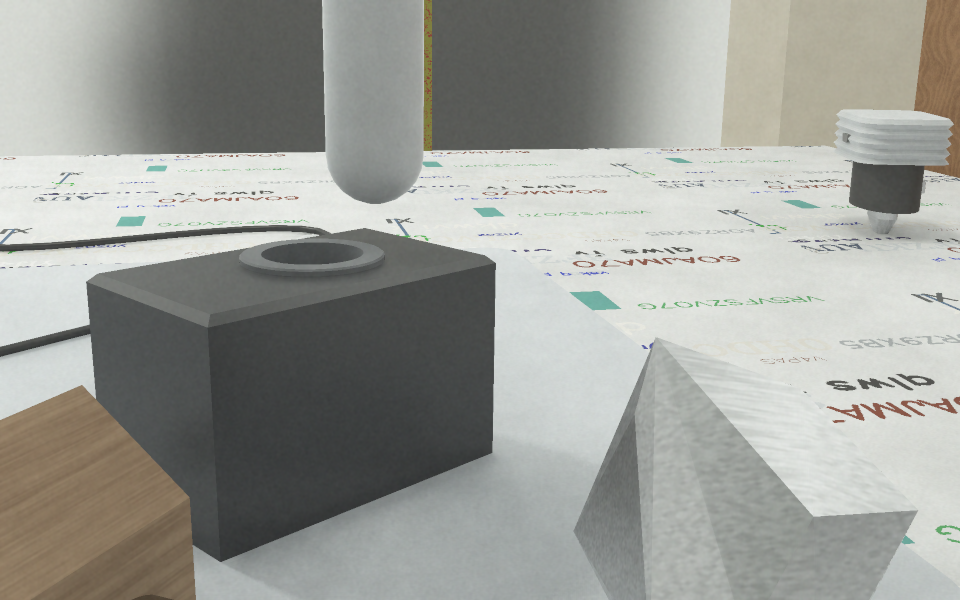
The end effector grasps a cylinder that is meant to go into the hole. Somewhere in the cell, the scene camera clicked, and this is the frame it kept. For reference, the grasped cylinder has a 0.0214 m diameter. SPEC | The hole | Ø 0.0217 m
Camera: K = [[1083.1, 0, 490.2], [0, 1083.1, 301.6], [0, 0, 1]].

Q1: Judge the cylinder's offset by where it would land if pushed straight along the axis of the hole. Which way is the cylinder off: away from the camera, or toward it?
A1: away
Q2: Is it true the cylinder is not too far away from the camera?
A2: No
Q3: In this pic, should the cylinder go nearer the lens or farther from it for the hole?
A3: Nearer
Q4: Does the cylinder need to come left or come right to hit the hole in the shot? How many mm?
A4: Left, 14 mm
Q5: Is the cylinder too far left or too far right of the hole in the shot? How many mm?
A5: Right, 14 mm
